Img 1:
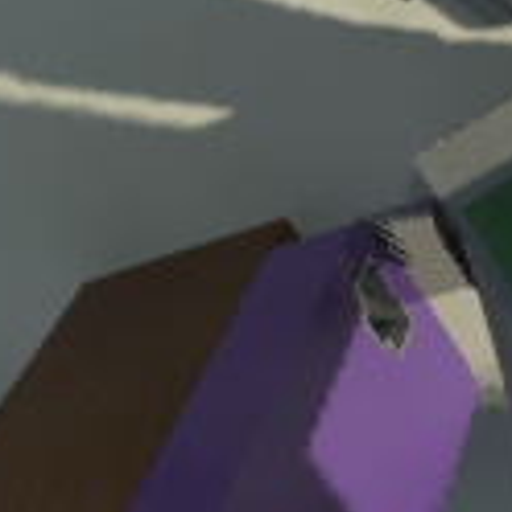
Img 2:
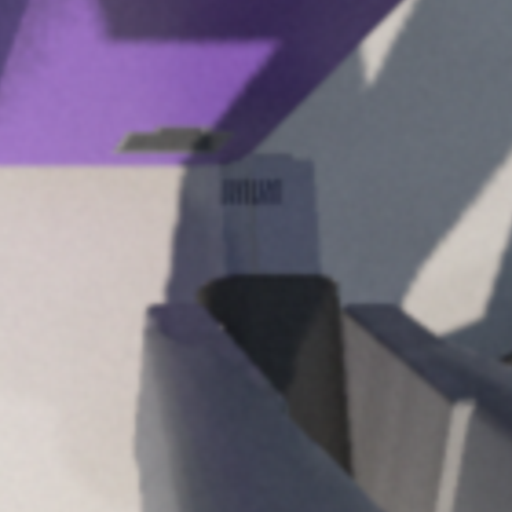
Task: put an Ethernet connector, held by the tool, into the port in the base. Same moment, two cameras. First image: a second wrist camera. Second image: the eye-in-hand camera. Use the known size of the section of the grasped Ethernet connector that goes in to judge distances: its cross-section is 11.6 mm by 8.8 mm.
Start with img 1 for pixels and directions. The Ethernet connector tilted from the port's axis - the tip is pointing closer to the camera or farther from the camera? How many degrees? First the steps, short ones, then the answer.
Tip at [369, 263]
10 mm back along its center line: [431, 246]
If it were straight, that would be at [431, 246]
The difference has a component of 0.0 px farther from the camera
At about 3.5 px/mm, that's 0.0 / 3.5 = 0.0 mm
Its rear end leans asin(0.0 / 10) = 0° that way
Answer: 0°

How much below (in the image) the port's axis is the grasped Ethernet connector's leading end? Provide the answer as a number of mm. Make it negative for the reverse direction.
-6.5

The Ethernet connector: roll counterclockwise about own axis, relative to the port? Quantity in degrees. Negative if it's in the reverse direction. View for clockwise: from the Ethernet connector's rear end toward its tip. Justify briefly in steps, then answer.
Across its tip, its midline runs from [348, 232] to [390, 294]
Matched to the port, that would run from [348, 232] to [390, 294]
So it's rolled about 0°
Answer: 0

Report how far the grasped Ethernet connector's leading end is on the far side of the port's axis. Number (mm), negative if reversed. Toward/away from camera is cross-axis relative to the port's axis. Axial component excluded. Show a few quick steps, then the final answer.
Img 1: tip at [369, 263], port at [384, 306]
Img 2: tip at [257, 167], port at [172, 142]
Let g be the gap along the axis, d the offset away from img 1's camera, and s the offset downward in img 1
s ≈ -6.5 mm
In img 1 it looks -0.3 mm out along the axis: 0.86 g + 0.51 d + 0.01 s = -0.3
In img 2 it looks 10.2 mm across the axis (right is positive): -0.74 d - 0.68 s = 10.2
Solving: g = 4.4 mm, d = -7.8 mm
Answer: -7.8
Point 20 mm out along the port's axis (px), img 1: [508, 275]
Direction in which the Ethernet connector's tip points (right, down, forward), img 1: [-0.72, 0.30, 0.63]
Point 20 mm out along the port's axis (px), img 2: [179, 294]
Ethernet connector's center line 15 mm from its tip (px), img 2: [265, 284]
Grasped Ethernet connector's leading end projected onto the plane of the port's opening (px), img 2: [255, 134]
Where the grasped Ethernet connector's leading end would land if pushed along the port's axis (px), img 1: [344, 271]
